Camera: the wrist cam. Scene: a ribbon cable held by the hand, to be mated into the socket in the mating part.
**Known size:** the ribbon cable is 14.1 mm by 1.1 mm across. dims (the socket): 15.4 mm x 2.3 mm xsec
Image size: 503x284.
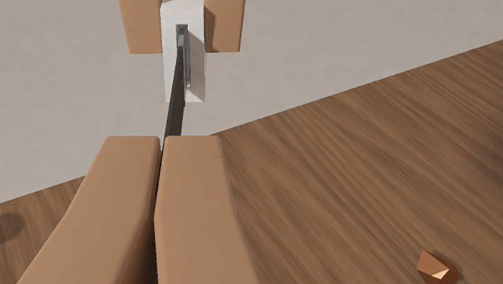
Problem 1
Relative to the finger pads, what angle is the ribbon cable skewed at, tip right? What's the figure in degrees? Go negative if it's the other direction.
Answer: +0.2
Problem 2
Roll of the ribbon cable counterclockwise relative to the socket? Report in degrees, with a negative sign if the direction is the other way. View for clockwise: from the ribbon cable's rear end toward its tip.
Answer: 0.0
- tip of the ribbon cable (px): (183, 58)
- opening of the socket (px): (183, 58)
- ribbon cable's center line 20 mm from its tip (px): (178, 100)
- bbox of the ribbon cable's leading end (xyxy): [180, 28, 187, 86]
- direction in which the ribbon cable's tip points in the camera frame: [-0.01, -0.56, 0.83]
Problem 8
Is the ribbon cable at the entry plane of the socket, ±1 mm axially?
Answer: yes
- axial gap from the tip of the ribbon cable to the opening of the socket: 0.2 mm
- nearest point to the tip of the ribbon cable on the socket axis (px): (183, 58)
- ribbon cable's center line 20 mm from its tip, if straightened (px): (178, 100)
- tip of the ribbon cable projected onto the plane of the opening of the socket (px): (183, 57)
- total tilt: 0.2°
